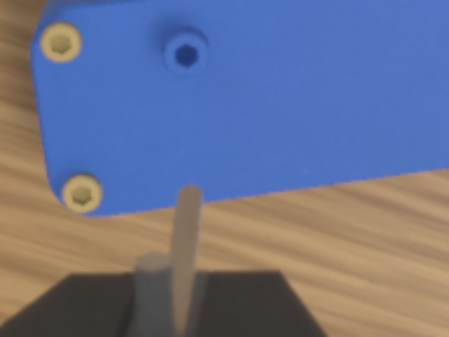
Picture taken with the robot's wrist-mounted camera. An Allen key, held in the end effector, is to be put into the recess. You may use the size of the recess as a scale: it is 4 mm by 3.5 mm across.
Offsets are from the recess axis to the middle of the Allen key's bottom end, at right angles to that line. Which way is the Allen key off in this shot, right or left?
It's off to the left.

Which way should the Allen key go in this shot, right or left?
It should go right.

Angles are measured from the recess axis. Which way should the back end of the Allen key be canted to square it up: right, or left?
It should be canted right.

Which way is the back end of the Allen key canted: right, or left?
It's canted left.

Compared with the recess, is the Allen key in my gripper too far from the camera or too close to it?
It's too close to the camera.

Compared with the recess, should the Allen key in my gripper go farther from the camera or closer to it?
It should go farther from the camera.
